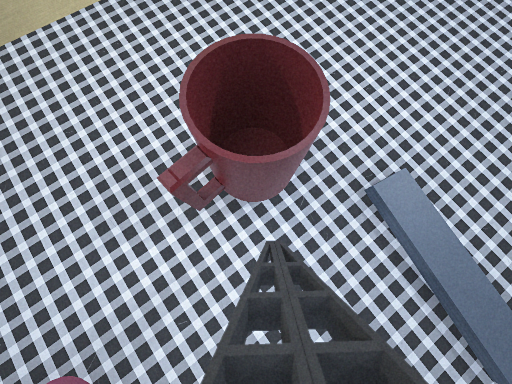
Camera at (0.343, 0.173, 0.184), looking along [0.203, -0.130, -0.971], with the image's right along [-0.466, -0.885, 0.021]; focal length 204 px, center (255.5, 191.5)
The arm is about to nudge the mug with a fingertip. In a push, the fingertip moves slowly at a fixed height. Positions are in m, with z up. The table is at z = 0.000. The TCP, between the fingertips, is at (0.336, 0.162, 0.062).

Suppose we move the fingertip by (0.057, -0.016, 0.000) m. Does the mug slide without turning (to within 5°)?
Yes.

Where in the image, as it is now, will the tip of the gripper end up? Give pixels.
(252, 150)
